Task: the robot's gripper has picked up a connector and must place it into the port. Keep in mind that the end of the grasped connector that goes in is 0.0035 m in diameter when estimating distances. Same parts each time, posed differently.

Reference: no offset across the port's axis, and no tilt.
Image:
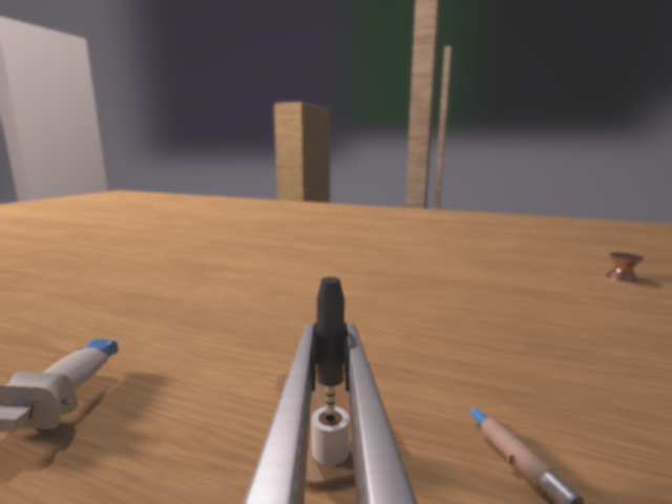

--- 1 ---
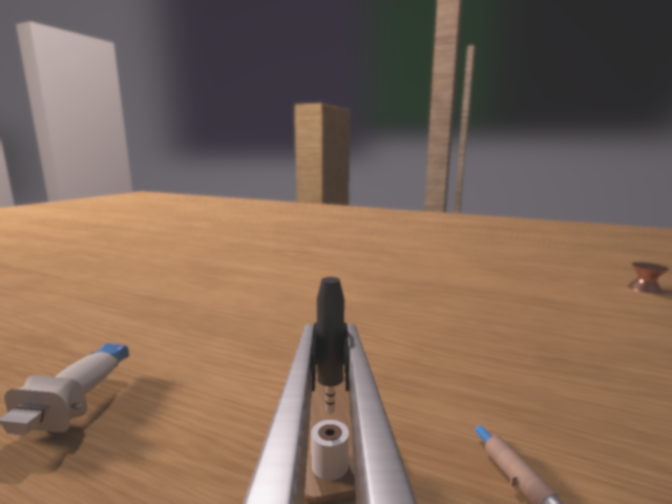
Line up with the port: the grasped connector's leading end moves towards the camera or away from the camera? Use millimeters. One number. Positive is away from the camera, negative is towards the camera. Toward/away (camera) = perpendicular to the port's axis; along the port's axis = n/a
-1.7

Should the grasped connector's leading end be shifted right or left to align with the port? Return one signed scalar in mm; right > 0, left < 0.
-0.1

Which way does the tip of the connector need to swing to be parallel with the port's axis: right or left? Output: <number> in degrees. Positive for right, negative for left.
0

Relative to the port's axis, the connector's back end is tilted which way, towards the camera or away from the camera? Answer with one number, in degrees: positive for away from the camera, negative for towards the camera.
0
